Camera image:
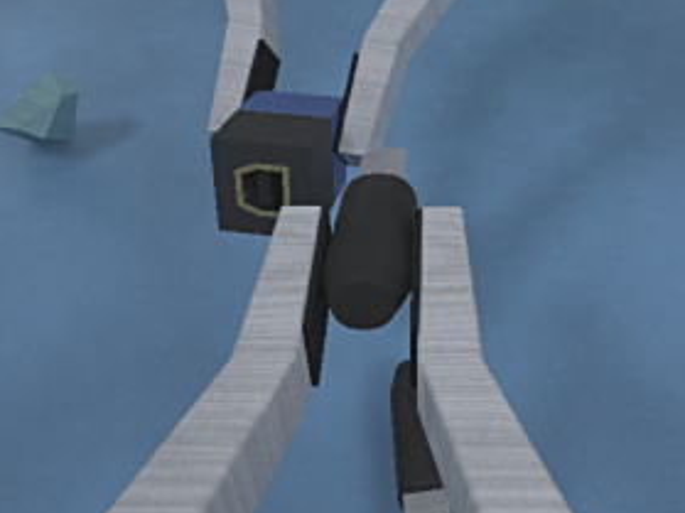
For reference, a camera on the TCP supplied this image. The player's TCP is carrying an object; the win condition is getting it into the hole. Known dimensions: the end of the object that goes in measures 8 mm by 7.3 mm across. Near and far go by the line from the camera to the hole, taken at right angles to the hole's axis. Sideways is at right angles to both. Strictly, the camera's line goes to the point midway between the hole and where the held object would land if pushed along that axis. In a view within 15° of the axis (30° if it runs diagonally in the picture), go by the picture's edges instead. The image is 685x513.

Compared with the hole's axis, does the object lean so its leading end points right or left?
Left

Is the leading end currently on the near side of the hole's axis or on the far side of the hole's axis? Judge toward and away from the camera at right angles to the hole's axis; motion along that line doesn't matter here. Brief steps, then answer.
Leading end at (384, 169), hole at (262, 190)
Gap along the axis ≈ 0.8 mm
Pushed straight in, it lands at (385, 167)
Its miss has a component of 82.7 px to the near side
Scale that way ≈ 4.91 px/mm
Offset = 82.7 / 4.91 = 16.8 mm
Answer: Near side

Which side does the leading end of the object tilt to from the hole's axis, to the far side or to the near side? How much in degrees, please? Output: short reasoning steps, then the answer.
Leading end at (384, 169)
30 mm back along its center line: (370, 262)
If it were straight, that would be at (337, 269)
The difference has a component of 21.0 px to the near side
At about 6.11 px/mm, that's 21.0 / 6.11 = 3.4 mm
Its rear end leans asin(3.4 / 30) = 7° that way, so its leading end points to the far side
Answer: 7 degrees to the far side
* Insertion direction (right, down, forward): [0.14, -0.40, 0.90]
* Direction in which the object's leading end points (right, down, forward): [-0.01, -0.37, 0.93]
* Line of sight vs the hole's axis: 35 degrees
